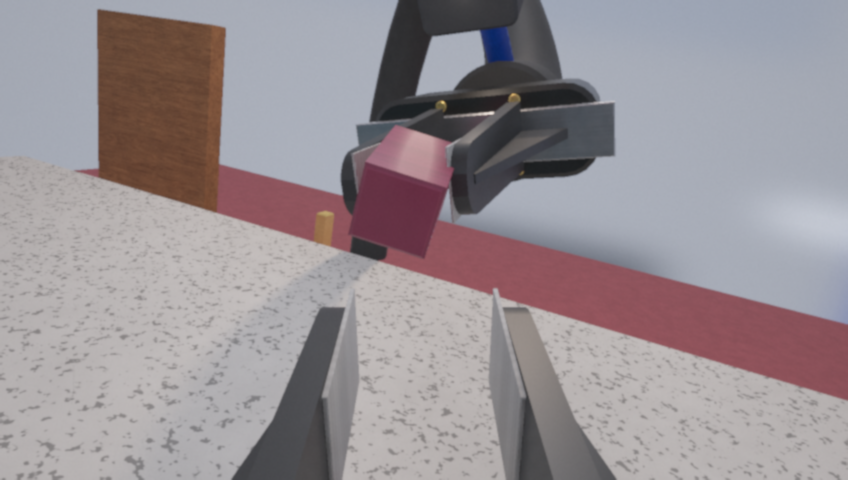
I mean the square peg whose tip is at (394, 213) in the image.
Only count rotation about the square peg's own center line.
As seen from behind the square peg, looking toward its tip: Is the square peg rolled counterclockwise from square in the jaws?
yes
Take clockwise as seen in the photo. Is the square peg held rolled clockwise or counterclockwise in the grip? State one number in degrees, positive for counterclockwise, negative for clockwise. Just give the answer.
-24
